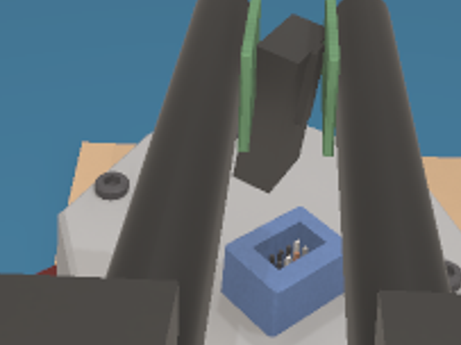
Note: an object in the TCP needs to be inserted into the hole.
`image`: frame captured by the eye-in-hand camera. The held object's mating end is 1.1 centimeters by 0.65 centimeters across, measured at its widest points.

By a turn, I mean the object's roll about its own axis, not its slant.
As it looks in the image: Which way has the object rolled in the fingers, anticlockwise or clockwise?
clockwise
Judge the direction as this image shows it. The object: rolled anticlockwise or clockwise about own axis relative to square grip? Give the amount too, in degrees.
25° clockwise
